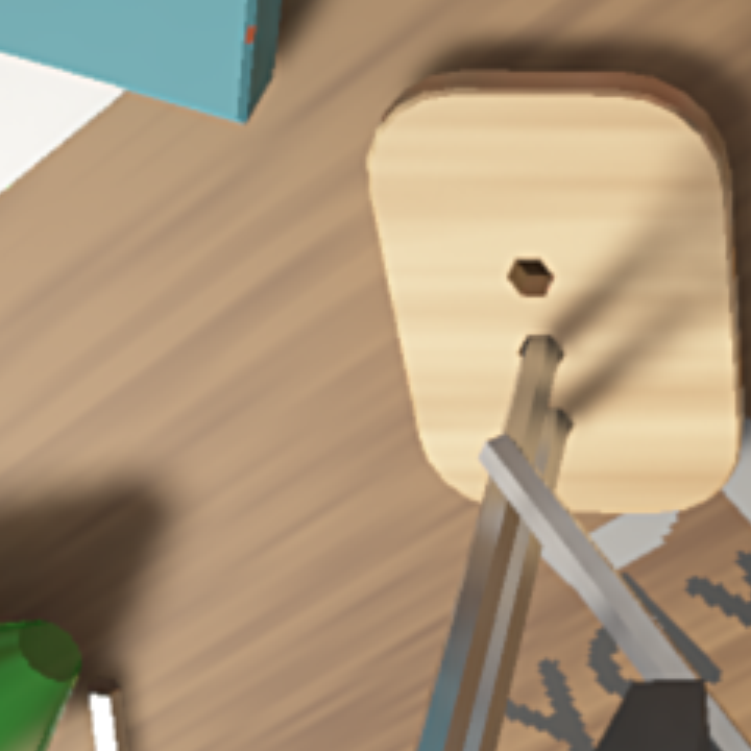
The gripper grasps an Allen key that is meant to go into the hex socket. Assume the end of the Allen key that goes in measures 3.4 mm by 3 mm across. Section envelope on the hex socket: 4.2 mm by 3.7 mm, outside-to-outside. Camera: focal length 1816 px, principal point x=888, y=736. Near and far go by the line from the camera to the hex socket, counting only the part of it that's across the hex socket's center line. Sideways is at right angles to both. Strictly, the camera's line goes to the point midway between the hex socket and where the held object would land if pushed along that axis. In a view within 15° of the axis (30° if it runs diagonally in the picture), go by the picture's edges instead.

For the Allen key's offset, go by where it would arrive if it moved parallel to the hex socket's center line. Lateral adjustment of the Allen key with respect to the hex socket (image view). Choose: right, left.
Left
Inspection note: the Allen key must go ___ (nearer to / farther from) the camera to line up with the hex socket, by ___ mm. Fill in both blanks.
Nearer to, 2.4 mm
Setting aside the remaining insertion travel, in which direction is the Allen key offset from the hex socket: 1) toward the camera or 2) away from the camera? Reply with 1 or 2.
2
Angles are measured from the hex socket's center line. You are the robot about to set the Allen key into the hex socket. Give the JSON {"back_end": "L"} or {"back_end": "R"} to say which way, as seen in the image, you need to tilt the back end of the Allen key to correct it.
{"back_end": "L"}
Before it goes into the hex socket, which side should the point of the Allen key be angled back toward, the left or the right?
It should be angled back toward the right.
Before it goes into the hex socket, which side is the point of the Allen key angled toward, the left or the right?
It's angled toward the left.
